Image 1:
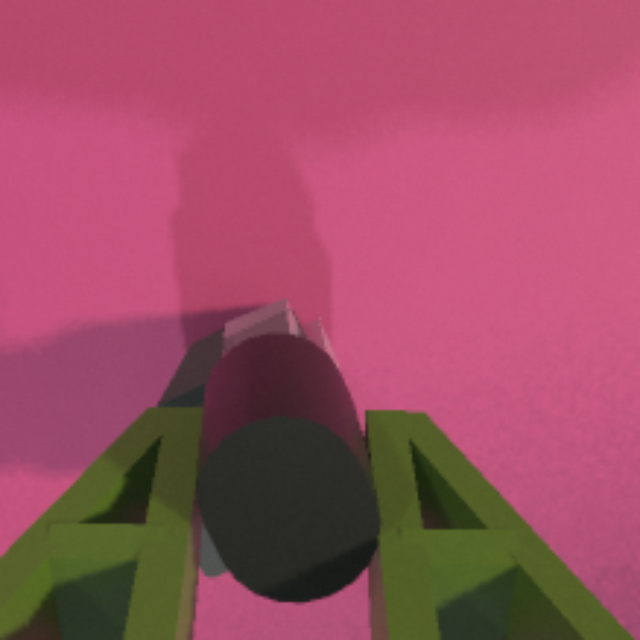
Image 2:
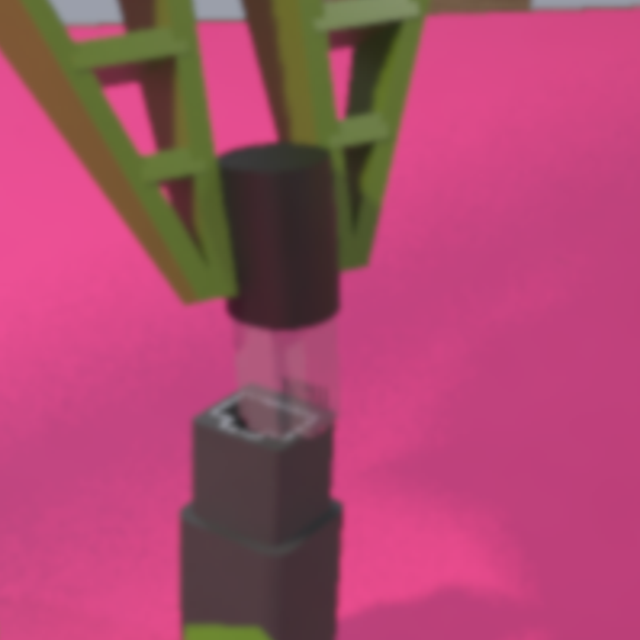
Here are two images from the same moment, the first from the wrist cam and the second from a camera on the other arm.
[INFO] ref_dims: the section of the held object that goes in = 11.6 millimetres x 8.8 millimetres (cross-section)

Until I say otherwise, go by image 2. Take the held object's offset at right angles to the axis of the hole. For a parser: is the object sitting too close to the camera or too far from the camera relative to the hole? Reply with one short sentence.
It is too close to the camera.

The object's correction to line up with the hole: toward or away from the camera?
Away

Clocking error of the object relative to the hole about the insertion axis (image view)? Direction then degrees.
CW 4 deg

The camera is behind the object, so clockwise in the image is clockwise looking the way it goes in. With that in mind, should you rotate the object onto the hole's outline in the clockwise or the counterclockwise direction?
Rotate it in the counterclockwise direction.

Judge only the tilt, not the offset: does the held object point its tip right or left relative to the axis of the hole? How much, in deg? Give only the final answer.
right, 5°

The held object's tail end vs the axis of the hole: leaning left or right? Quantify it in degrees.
left, 5°

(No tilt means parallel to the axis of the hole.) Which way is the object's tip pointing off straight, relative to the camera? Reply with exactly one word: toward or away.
toward

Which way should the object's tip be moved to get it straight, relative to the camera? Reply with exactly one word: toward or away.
away
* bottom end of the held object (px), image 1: (278, 360)
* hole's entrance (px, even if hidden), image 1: (234, 492)
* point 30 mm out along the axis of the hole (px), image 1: (206, 614)
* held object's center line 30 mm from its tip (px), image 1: (287, 482)
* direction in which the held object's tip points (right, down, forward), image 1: [-0.03, -0.23, 0.97]
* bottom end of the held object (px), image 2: (290, 419)
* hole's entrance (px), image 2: (264, 415)
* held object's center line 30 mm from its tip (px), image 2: (275, 196)
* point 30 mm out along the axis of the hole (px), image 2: (269, 218)
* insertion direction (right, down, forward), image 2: [0.04, 0.87, 0.49]
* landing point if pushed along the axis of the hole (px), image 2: (288, 478)
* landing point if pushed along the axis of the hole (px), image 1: (281, 341)

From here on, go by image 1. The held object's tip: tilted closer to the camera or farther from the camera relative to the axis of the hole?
closer
